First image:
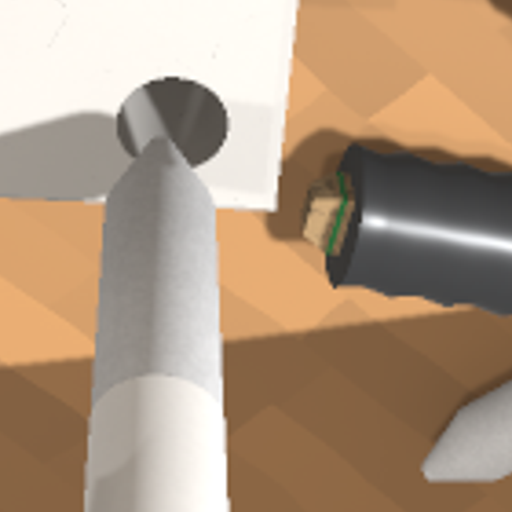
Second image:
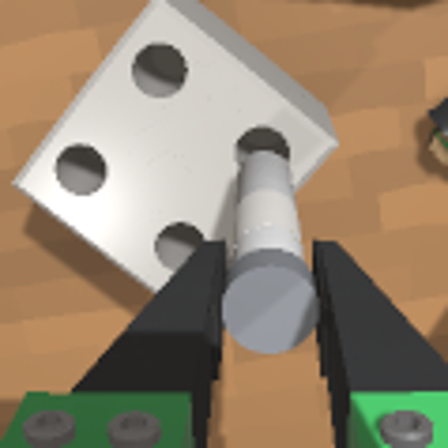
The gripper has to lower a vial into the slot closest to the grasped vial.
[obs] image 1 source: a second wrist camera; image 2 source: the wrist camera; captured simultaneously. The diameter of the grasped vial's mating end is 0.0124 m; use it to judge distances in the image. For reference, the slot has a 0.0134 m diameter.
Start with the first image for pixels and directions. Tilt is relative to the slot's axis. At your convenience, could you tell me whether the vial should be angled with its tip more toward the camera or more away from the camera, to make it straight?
Away
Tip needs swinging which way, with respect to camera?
Away from the camera.
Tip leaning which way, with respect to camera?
Toward the camera.
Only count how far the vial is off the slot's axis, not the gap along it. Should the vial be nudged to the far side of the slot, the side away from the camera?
No
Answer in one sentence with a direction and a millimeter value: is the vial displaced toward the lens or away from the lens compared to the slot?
It is displaced 1.5 mm away from the lens.
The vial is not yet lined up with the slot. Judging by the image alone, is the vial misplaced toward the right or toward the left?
Toward the left
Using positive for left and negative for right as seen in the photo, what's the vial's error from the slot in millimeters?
+1.4 mm
